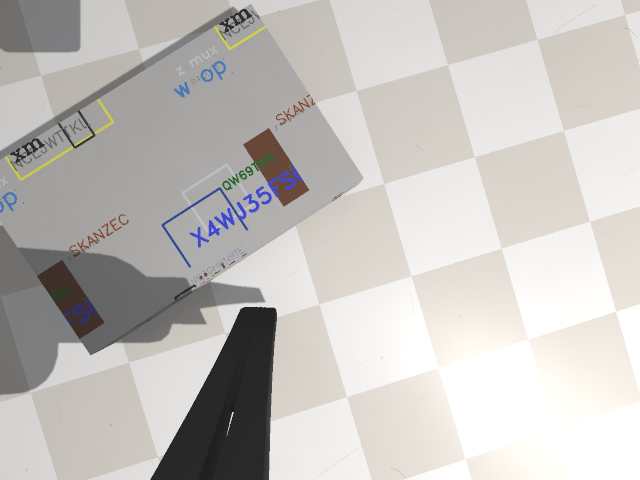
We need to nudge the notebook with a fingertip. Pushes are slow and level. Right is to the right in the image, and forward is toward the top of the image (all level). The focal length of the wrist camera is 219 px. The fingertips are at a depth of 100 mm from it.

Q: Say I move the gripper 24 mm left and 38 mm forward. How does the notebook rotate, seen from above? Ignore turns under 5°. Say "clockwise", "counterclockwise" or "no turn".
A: no turn

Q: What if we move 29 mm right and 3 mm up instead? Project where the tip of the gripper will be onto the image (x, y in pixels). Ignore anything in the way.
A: (323, 312)

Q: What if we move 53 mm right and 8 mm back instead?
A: (375, 327)
